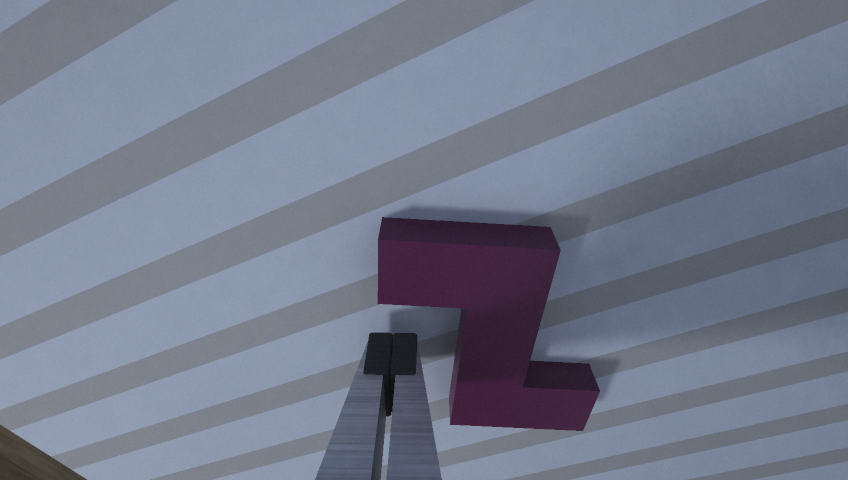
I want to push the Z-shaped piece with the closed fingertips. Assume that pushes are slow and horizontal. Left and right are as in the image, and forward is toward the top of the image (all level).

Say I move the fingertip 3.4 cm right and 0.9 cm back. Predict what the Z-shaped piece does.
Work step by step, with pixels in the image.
The push goes from (394, 354) to (498, 375).
In the image, it goes mostly right.
The center of mass is at (494, 336).
The push's line passes below the center of mass.
Pushing right, below the center of mass, turns it counterclockwise.
Answer: It slides, and turns counterclockwise by about 15° (seen from above).

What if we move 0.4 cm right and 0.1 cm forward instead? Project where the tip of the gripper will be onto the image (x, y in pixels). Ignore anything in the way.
(406, 351)

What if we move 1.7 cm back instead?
(396, 388)
